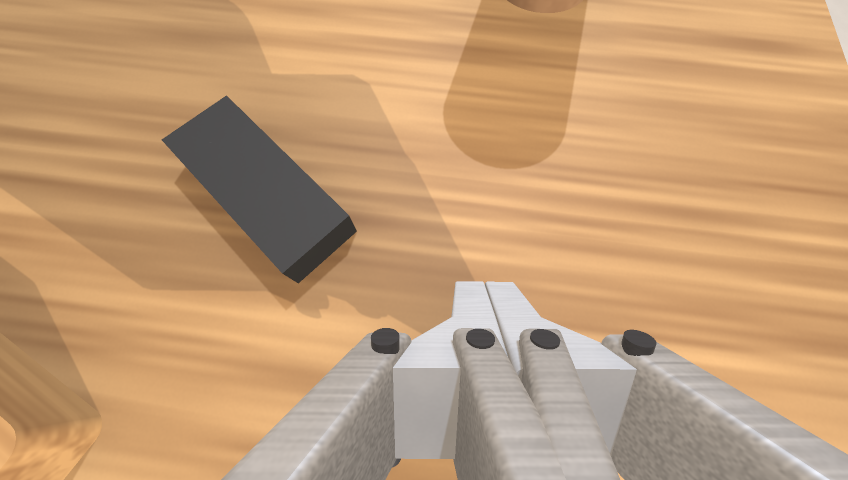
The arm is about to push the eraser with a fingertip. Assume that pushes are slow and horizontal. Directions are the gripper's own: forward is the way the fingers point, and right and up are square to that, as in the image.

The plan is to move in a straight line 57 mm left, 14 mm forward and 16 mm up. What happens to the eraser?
It slides, and turns clockwise by about 20° (seen from above).
